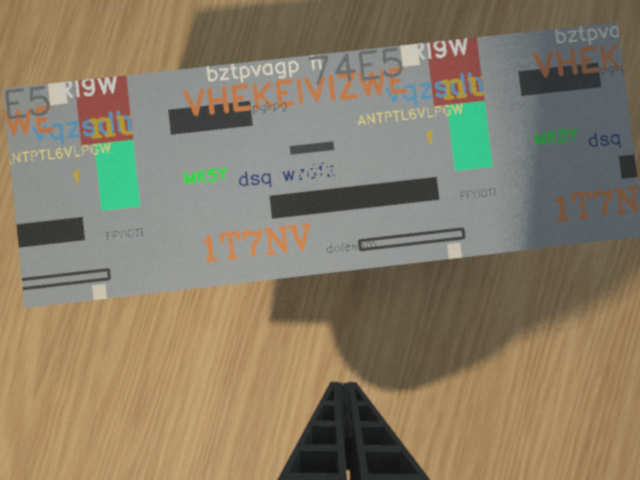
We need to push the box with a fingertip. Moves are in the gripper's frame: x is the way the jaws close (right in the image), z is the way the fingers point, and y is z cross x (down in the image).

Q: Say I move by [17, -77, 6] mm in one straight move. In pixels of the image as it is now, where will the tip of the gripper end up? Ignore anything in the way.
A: [417, 178]

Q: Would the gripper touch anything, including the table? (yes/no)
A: yes

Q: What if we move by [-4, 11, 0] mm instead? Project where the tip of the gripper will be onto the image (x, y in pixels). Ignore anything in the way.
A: [329, 420]

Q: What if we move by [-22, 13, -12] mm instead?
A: [276, 456]

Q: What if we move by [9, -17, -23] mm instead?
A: [384, 425]

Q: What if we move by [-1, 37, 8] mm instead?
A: [334, 448]

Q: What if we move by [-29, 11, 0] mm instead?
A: [260, 420]
